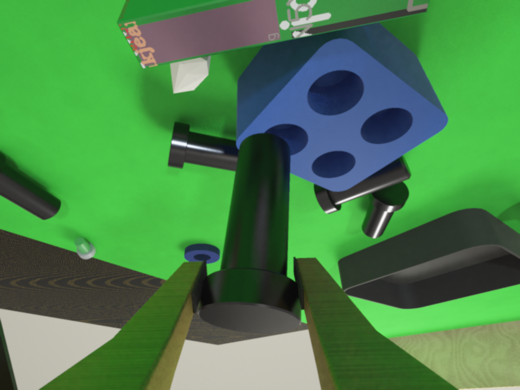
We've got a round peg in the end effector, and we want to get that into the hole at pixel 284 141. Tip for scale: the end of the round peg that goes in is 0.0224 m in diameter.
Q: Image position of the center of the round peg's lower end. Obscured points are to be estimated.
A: (265, 148)

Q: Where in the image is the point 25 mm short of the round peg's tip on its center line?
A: (260, 195)

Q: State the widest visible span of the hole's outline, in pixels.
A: 48

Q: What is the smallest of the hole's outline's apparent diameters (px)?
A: 33

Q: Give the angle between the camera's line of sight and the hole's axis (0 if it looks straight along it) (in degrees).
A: 47

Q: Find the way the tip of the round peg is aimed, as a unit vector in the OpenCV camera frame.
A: [0.08, -0.80, 0.59]

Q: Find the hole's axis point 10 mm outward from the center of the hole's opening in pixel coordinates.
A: (285, 155)

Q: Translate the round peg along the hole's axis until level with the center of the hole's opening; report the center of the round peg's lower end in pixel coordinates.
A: (263, 110)

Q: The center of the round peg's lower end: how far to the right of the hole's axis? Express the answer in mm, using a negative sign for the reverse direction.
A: -9.5

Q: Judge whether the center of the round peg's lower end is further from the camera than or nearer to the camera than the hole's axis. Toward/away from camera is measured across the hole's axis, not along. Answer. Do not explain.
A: Nearer

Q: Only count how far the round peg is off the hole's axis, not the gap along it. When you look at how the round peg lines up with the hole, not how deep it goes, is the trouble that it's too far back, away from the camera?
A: No

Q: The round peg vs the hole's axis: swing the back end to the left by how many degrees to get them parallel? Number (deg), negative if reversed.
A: -6

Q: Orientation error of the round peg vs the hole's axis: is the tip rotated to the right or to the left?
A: Right

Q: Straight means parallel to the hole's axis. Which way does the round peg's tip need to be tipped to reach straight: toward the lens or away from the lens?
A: Toward the lens, by 3°.

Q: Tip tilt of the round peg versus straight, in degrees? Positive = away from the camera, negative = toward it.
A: +3°
